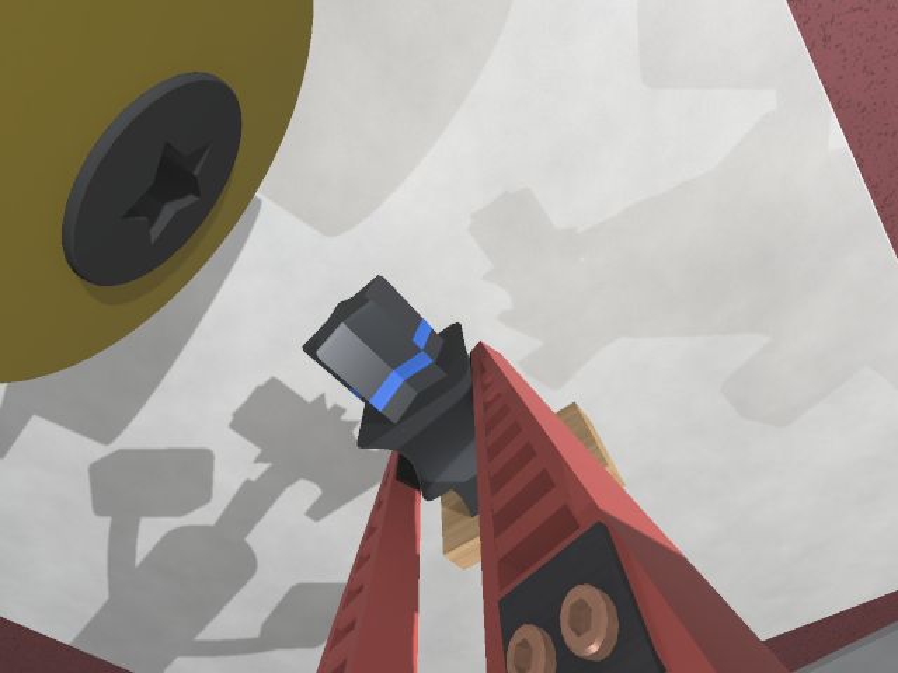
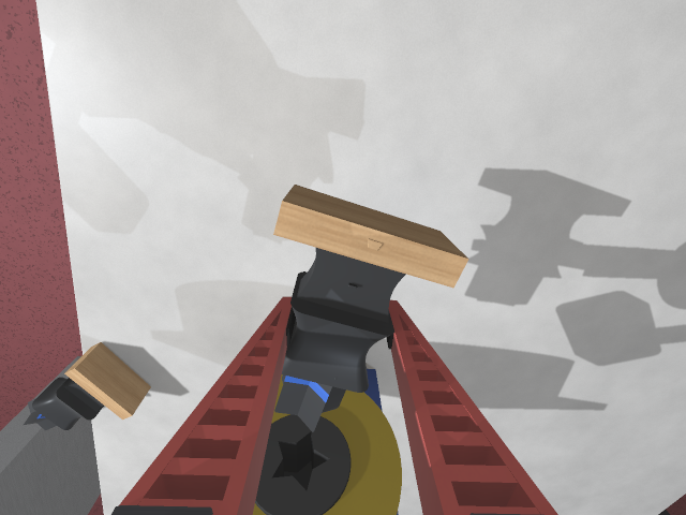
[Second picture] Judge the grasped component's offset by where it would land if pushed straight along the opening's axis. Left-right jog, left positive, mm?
2.9 mm
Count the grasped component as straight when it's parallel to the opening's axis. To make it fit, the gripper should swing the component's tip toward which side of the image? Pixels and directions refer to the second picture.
Right
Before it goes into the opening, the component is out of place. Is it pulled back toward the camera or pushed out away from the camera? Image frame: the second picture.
Pulled back
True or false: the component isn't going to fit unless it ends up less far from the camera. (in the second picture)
False
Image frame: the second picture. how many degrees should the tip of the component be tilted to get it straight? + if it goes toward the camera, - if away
-2°
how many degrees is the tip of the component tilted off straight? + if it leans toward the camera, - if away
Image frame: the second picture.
+2°
